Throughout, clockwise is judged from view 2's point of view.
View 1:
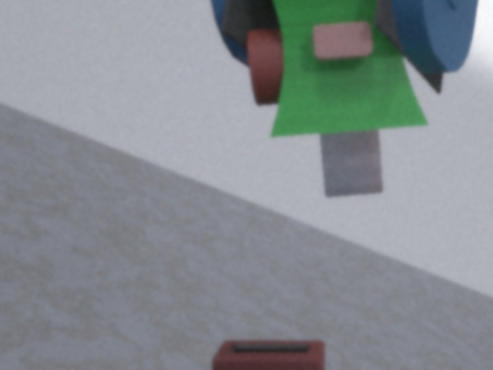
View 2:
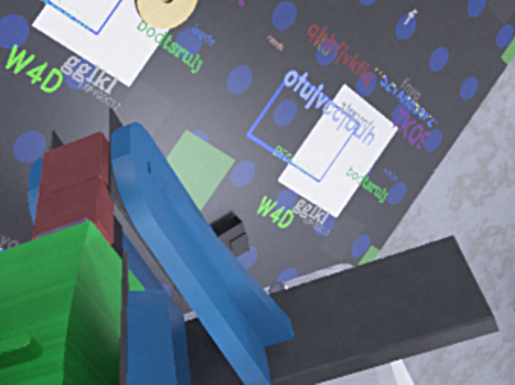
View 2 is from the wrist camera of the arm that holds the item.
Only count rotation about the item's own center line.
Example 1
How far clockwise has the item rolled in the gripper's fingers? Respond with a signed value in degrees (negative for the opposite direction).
-27.2
